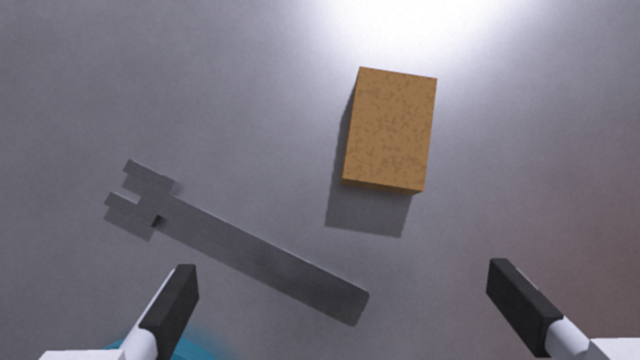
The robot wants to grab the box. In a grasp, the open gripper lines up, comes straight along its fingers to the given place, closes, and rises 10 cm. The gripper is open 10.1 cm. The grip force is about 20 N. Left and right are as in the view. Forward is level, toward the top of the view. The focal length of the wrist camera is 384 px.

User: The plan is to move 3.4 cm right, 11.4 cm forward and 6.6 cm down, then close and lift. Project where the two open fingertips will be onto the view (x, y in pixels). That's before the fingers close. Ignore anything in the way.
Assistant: (304, 59) and (482, 57)

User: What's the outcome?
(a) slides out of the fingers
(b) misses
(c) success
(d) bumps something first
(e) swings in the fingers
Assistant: b

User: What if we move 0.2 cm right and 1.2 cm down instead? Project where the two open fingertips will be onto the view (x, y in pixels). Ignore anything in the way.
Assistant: (212, 277) and (477, 272)
